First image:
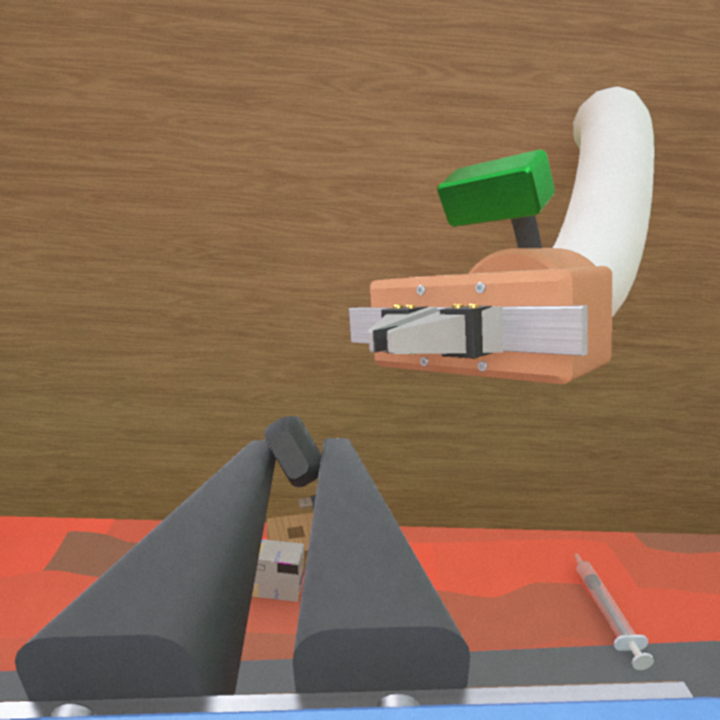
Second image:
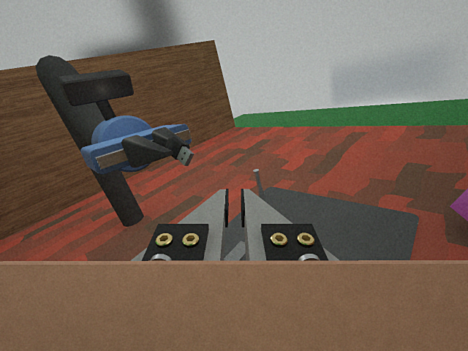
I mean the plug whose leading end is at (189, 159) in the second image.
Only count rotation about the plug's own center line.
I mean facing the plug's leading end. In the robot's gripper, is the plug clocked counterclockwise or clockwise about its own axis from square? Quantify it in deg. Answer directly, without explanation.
29 degrees clockwise
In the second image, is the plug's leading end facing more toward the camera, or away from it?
Toward
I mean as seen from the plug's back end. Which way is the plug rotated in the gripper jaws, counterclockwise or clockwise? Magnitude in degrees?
29 degrees counterclockwise
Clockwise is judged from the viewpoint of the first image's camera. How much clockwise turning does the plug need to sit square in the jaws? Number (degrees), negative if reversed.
29
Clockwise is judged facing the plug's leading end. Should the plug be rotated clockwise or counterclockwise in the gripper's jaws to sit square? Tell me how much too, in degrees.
29 degrees counterclockwise
